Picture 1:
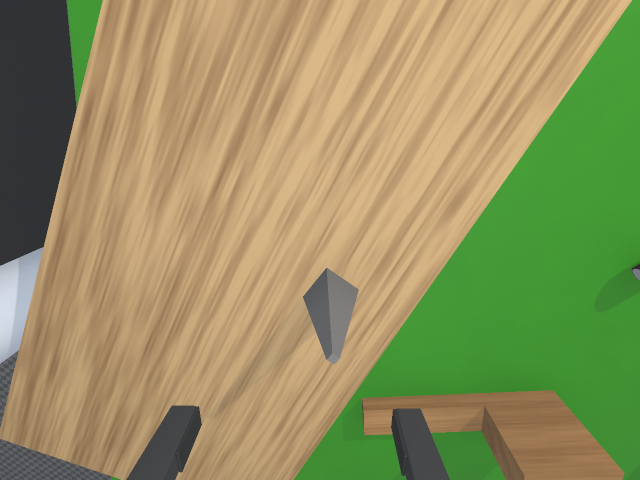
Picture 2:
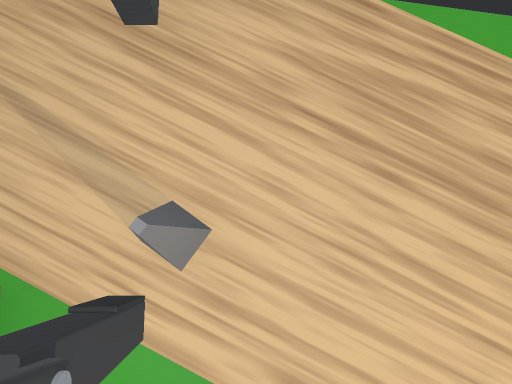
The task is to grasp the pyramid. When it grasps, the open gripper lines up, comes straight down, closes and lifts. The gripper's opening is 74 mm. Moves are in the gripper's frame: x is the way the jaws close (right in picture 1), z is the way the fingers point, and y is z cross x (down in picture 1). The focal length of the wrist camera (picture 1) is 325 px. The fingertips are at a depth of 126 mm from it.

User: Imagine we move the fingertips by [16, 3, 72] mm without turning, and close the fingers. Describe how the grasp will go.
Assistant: It slips out as the fingers close.

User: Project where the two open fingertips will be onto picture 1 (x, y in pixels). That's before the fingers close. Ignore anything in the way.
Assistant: [270, 317] and [394, 319]

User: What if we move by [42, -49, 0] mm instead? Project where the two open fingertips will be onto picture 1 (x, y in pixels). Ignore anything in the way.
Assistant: [308, 304] and [530, 307]

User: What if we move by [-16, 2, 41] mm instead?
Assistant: [197, 349] and [343, 351]

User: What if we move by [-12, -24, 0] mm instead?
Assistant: [159, 363] and [363, 365]

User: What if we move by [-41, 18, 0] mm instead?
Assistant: [107, 448] and [288, 450]
